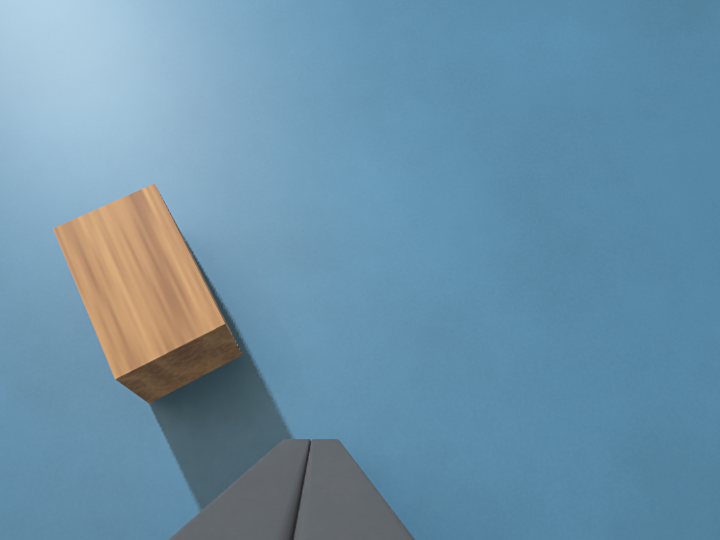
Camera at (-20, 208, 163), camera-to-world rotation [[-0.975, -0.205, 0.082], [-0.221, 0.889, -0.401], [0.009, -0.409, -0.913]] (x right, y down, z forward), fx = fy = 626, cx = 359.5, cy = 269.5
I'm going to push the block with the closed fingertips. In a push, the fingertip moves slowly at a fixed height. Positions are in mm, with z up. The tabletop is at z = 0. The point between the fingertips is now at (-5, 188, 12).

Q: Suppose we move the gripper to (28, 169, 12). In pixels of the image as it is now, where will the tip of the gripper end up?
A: (201, 340)

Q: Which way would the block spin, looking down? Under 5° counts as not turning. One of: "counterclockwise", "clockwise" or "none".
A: none

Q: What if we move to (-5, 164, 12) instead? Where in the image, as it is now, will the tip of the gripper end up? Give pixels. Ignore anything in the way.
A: (335, 349)
